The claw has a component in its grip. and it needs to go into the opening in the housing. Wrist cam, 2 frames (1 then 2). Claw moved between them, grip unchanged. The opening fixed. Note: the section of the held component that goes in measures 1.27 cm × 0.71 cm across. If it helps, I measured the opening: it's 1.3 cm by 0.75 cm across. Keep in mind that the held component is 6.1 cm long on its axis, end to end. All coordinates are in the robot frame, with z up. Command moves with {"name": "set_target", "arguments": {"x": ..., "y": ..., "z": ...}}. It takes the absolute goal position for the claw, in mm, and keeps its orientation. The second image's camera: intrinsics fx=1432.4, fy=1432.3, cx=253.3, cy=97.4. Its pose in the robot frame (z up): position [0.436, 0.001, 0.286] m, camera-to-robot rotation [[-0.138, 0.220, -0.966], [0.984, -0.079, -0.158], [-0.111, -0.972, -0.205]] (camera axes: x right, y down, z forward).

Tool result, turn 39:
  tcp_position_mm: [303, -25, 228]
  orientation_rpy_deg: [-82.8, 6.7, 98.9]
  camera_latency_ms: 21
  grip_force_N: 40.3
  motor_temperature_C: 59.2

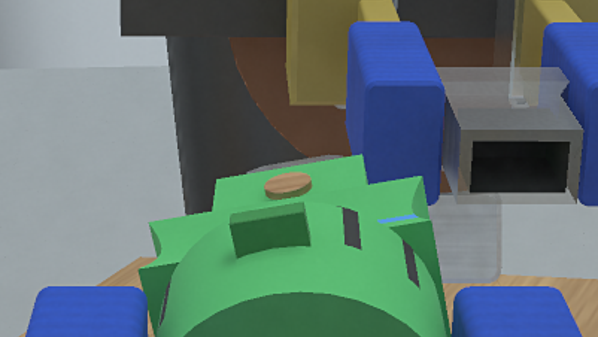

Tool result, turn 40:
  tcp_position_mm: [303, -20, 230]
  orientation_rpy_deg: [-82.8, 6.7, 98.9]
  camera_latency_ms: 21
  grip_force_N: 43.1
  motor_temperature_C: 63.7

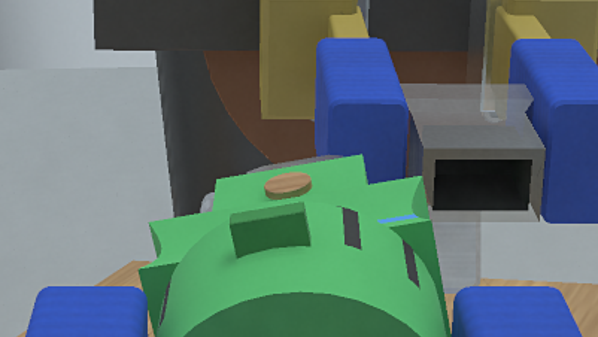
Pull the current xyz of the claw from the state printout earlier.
[303, -20, 230]
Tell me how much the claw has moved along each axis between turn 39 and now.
[0, 5, 2]
